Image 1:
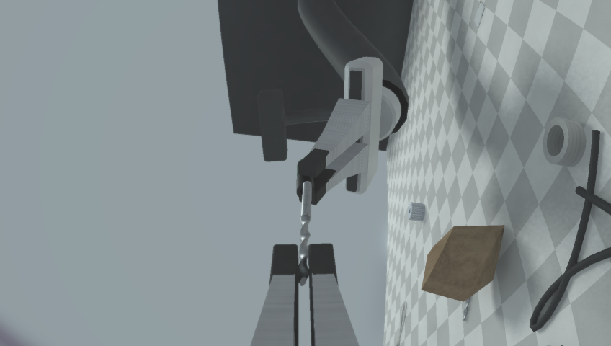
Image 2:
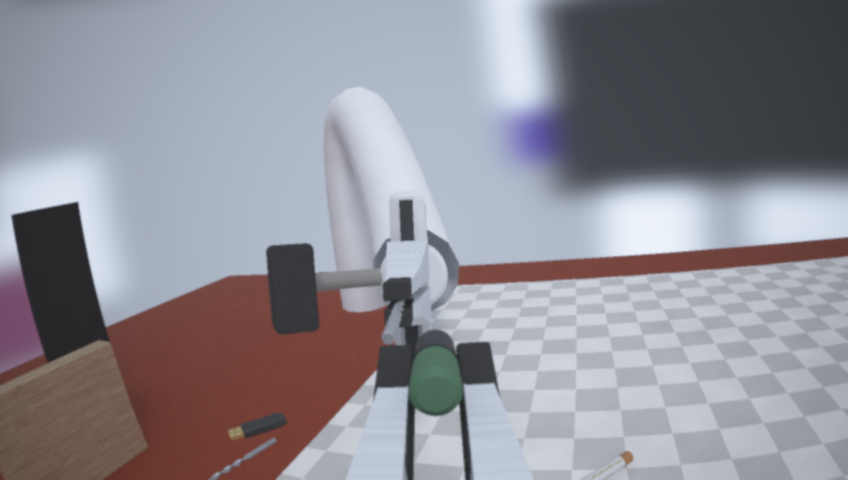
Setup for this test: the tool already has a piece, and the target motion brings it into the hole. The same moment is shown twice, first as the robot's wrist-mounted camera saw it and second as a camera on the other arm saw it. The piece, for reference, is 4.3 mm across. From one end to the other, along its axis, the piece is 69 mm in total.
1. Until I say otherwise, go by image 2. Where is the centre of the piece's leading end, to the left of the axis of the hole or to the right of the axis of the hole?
left
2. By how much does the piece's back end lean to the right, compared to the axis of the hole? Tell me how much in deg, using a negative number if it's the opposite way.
-0.8
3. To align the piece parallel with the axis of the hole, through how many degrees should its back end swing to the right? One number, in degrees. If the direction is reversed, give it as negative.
0.8
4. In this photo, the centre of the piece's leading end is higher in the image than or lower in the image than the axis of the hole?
lower
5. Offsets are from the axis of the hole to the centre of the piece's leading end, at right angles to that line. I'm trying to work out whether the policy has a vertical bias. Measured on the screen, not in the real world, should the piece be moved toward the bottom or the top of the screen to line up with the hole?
Top
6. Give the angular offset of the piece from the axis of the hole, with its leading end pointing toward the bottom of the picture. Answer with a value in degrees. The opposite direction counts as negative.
2.2
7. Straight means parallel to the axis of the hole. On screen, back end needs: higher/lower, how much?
Lower, 2.2°
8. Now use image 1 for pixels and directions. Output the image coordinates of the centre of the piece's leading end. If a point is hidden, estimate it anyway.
(307, 184)
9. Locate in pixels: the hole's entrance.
(305, 192)
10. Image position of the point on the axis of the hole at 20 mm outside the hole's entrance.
(306, 210)
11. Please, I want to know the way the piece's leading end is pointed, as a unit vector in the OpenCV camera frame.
[0.02, -0.42, 0.91]
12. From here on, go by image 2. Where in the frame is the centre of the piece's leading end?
(388, 338)
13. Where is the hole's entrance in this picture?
(435, 347)
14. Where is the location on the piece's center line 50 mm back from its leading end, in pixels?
(398, 308)
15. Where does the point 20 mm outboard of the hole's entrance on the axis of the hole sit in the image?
(435, 332)
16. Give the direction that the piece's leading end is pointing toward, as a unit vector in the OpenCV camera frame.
[-0.01, 0.03, -1.00]
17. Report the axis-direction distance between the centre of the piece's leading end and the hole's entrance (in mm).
18.8 mm
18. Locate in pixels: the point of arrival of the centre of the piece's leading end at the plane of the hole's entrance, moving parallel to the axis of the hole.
(381, 352)
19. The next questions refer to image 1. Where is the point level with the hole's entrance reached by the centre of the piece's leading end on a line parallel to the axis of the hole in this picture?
(306, 168)
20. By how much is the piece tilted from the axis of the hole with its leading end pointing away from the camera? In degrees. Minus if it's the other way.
0.7
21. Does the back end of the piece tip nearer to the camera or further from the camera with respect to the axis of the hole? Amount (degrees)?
nearer, 0.7°
